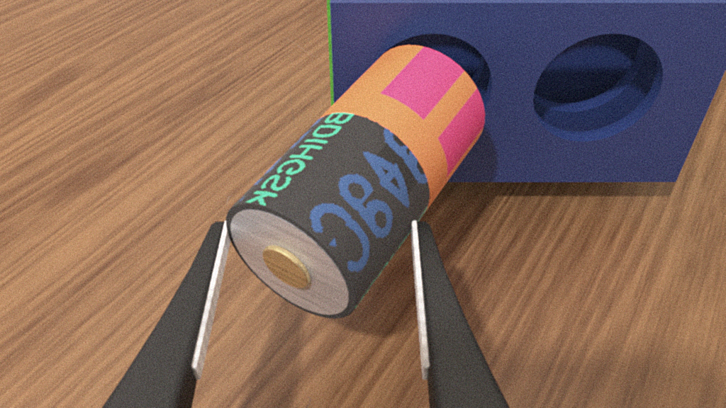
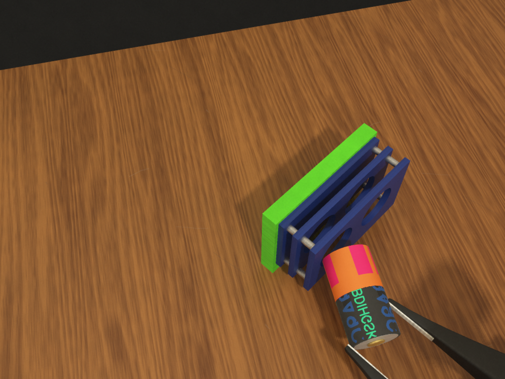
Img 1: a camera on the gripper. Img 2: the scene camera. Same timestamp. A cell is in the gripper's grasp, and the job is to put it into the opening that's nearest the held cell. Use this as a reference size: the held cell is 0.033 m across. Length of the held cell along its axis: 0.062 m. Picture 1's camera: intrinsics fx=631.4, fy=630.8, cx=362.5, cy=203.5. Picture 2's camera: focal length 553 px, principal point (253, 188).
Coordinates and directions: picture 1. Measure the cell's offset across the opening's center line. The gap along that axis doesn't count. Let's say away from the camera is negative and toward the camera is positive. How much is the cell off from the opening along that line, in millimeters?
+2.7 mm
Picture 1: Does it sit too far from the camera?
No.
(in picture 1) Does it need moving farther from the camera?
Yes.
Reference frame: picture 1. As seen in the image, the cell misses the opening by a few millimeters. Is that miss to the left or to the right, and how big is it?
To the left, 0.9 mm
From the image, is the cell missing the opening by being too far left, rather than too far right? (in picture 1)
Yes
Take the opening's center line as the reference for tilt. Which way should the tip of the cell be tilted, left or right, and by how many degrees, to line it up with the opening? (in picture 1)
Left, 32 degrees
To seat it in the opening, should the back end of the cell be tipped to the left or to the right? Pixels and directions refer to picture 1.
right
